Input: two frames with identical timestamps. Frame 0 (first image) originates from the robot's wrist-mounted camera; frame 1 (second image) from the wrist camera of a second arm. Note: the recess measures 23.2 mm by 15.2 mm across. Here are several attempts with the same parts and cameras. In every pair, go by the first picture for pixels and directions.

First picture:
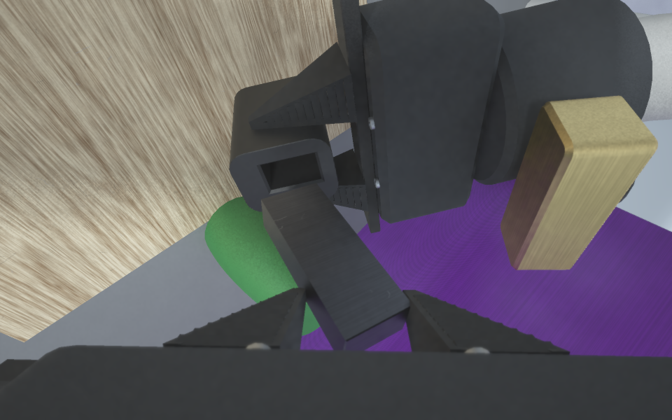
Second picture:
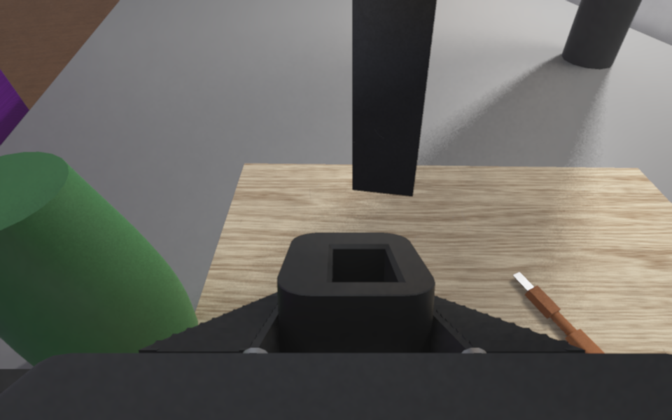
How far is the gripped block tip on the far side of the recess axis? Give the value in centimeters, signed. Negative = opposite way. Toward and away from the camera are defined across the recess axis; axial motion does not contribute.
-0.6

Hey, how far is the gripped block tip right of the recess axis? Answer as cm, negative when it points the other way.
-0.2

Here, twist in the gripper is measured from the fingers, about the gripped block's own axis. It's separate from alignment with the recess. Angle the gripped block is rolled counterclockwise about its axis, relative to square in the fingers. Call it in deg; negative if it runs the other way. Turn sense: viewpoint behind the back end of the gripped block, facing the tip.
-5.0
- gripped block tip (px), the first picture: (289, 203)
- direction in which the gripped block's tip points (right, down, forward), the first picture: [-0.50, -0.63, 0.60]
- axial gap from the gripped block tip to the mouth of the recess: 2.3 cm

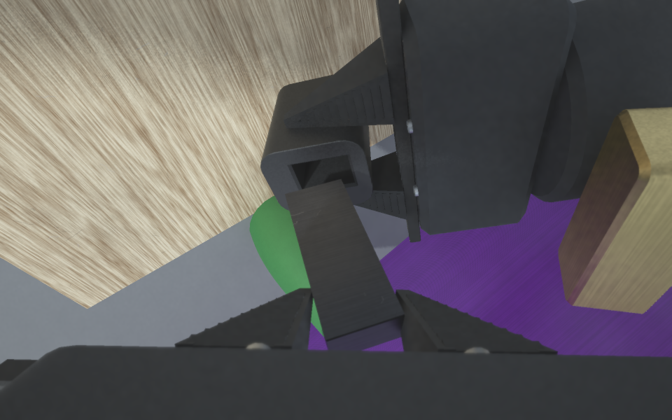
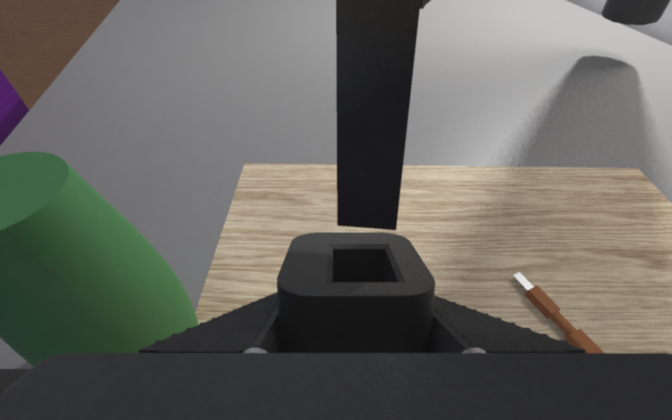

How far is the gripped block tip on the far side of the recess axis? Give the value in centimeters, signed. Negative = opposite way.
-0.1

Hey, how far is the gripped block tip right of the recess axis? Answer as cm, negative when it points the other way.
-0.3

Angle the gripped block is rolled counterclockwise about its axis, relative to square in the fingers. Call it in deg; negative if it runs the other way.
5.8
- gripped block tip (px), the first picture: (315, 198)
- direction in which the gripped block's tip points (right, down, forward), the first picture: [-0.28, -0.68, 0.68]
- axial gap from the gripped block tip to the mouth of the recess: 1.4 cm
